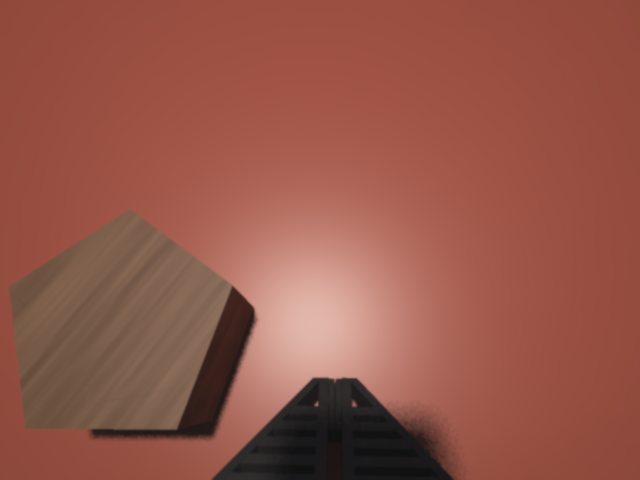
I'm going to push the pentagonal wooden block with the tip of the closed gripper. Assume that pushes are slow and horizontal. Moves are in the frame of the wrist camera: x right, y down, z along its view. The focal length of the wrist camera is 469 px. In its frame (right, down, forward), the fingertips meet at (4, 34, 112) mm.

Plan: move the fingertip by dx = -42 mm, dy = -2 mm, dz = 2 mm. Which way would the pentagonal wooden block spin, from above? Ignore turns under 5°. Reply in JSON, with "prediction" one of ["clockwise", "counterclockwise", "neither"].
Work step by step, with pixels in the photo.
The push goes from (335, 384) to (161, 375).
In the photo, it goes mostly left.
The center of mass is at (140, 330). Projected to the push's height, it's at (154, 335).
The push's line passes below the center of mass.
Pushing left, below the center of mass, turns it clockwise.
Answer: {"prediction": "clockwise"}

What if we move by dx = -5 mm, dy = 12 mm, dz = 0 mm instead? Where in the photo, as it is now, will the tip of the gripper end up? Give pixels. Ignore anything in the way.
(312, 434)

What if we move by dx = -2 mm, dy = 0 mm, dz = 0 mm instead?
(326, 384)

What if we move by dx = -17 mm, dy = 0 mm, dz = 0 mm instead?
(265, 384)
